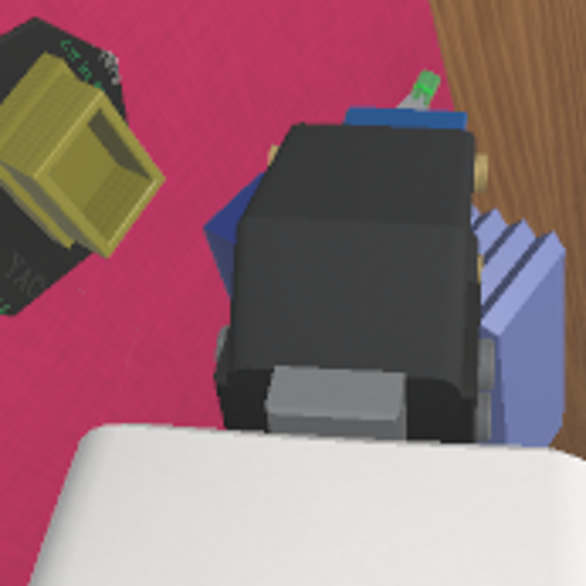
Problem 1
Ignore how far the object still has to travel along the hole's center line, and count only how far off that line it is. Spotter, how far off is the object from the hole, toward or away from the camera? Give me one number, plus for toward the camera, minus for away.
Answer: -1.9 mm
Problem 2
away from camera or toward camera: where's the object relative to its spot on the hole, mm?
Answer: away from camera, 1.9 mm
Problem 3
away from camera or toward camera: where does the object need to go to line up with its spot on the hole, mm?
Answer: toward camera, 1.9 mm
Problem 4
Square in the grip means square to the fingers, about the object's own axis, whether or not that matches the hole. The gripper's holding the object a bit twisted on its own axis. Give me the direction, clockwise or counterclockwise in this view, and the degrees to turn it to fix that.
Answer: Clockwise, 11°
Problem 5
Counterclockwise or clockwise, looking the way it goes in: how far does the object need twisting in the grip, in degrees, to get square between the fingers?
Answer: clockwise, 11 degrees
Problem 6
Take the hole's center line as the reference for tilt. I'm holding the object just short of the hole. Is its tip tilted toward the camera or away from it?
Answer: Away from the camera.
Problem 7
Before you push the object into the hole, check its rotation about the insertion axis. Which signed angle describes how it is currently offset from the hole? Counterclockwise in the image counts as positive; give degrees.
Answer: -14°
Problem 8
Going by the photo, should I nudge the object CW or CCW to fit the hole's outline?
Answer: Nudge it 14° CCW.
